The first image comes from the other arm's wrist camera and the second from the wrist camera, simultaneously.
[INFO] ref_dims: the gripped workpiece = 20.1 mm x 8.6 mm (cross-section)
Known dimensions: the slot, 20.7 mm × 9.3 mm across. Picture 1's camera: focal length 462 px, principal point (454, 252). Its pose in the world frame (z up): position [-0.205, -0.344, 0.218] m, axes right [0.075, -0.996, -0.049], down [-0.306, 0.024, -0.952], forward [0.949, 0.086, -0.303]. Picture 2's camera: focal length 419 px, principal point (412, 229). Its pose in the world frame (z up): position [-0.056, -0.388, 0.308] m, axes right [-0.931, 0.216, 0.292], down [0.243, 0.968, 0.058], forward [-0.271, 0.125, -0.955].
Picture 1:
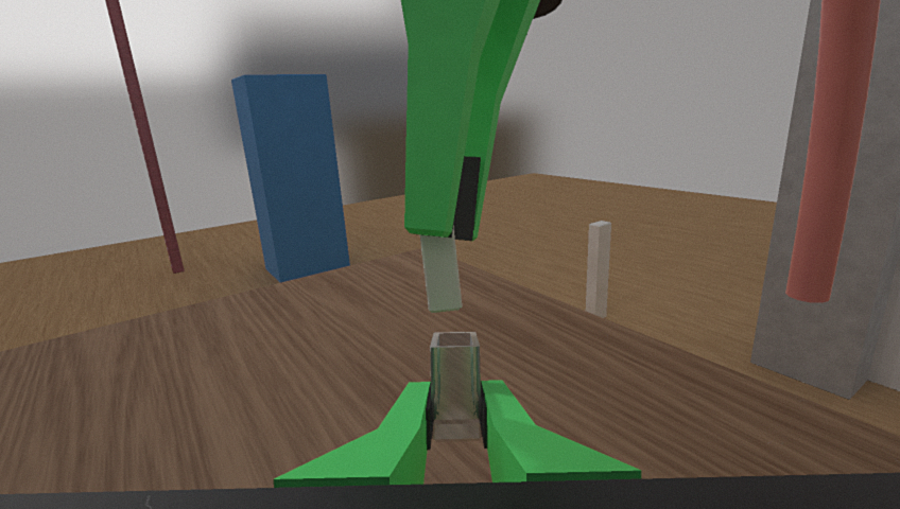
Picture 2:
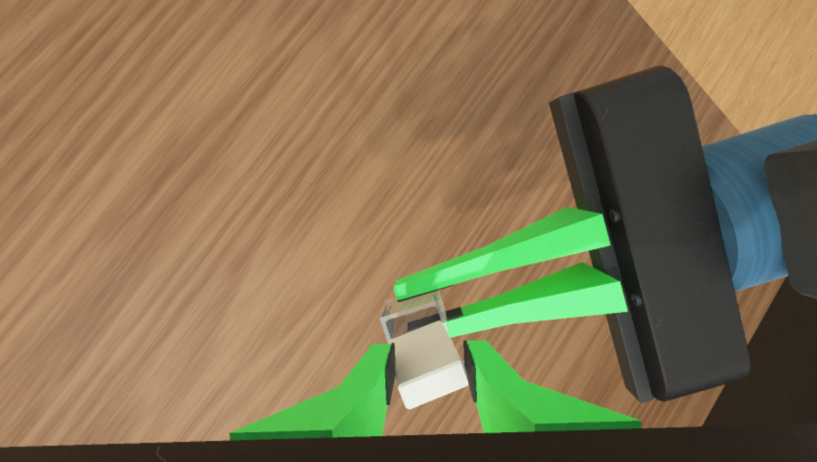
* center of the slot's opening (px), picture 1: (454, 338)
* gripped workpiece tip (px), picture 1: (444, 303)
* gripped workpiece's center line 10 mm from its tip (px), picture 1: (440, 267)
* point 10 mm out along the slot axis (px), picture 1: (453, 302)
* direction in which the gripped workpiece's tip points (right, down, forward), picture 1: [0.11, 0.99, 0.12]
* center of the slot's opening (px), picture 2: (414, 324)
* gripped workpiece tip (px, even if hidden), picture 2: (418, 339)
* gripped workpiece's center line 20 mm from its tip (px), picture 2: (428, 367)
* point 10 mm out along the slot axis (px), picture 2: (413, 334)
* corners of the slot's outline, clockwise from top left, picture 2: (384, 320), (436, 305), (443, 327), (392, 342)
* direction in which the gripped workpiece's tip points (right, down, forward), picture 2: [-0.14, -0.17, 0.98]
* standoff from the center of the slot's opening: 1.00 cm
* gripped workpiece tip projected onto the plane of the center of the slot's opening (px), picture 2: (418, 329)
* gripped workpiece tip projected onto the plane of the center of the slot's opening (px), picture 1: (445, 339)

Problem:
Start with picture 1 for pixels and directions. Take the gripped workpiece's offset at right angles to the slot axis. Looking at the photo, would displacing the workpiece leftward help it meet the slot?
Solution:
No

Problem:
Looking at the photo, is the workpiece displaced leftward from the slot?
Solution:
Yes

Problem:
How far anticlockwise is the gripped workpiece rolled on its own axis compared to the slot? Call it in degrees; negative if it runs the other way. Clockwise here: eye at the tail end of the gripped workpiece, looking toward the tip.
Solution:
2

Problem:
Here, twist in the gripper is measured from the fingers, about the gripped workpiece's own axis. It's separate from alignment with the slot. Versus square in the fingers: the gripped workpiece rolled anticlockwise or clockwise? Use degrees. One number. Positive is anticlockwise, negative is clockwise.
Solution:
17

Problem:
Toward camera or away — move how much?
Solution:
1.1 mm away from the camera.

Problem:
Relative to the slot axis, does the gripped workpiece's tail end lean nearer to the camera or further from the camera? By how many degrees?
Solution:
nearer, 8°

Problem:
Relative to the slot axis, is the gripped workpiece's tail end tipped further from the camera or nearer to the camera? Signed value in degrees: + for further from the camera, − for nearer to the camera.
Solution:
-8

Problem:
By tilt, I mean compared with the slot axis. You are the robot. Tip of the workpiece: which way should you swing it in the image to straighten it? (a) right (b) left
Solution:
b

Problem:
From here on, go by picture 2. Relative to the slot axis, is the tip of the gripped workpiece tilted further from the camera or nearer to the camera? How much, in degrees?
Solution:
nearer, 2°

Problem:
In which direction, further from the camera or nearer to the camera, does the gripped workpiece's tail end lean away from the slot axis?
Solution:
further
